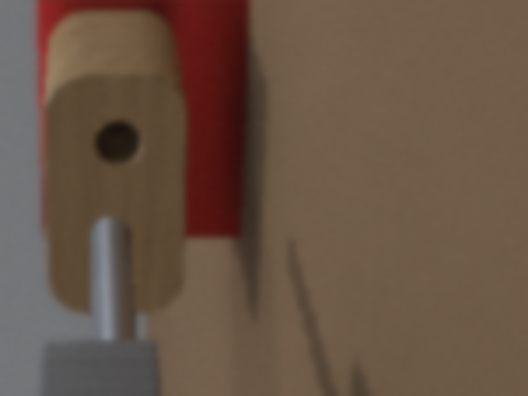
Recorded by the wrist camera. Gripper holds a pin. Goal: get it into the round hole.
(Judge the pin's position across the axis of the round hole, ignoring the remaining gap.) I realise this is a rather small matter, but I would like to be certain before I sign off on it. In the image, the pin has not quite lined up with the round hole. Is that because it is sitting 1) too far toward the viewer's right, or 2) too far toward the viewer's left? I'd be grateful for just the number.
2
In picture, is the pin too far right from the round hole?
No
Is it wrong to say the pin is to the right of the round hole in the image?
Yes
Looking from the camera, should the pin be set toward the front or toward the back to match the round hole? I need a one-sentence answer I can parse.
It should be set toward the back.
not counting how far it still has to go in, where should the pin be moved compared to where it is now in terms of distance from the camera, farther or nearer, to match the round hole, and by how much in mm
farther, 1 mm
